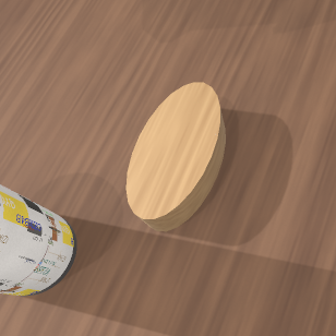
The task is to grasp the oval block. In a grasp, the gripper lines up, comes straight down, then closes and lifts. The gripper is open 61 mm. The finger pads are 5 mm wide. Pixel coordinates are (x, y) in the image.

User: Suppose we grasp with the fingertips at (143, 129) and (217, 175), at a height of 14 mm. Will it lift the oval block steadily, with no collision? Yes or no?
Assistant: Yes
